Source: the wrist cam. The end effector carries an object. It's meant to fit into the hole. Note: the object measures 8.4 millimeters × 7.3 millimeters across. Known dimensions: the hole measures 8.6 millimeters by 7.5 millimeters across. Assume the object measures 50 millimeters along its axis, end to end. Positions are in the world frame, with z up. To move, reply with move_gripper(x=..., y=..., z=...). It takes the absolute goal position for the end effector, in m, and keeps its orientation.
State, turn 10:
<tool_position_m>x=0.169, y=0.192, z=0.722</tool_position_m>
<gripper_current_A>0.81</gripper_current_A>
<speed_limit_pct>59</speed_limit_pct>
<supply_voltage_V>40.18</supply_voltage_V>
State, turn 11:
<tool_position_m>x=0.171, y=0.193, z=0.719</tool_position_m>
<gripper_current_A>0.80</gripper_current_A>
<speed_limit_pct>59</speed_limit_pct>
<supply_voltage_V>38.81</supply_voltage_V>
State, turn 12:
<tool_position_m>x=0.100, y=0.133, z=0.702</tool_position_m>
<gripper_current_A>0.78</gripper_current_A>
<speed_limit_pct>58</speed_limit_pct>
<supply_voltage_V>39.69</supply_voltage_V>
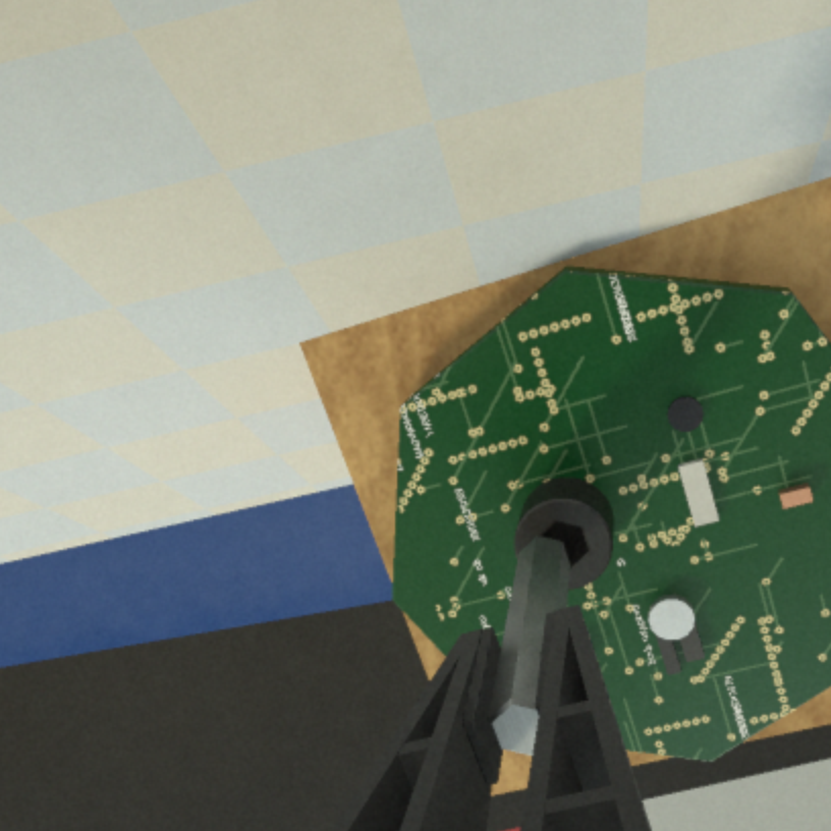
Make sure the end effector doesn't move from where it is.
move_gripper(x=0.100, y=0.133, z=0.702)
